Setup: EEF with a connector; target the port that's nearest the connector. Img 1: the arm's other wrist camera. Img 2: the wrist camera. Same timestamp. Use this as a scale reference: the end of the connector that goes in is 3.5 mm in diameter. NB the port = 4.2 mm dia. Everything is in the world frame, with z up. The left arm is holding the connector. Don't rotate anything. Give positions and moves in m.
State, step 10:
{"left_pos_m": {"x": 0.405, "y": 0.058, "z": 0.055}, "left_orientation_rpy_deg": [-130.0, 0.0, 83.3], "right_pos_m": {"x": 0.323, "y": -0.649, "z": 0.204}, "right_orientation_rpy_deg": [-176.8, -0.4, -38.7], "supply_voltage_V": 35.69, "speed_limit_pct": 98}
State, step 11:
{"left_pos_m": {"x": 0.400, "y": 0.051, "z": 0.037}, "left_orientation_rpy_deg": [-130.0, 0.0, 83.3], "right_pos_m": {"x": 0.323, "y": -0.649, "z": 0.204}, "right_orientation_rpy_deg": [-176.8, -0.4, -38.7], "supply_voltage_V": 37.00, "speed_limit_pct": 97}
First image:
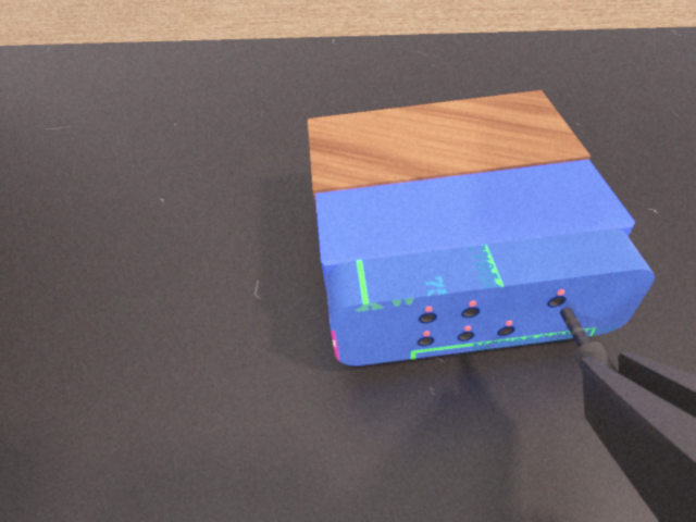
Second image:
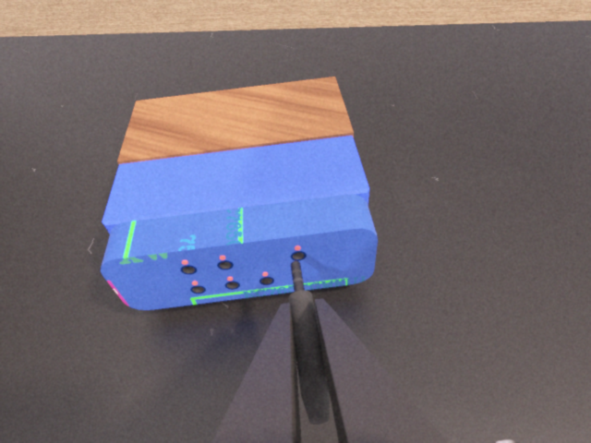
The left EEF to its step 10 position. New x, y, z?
{"x": 0.405, "y": 0.058, "z": 0.055}
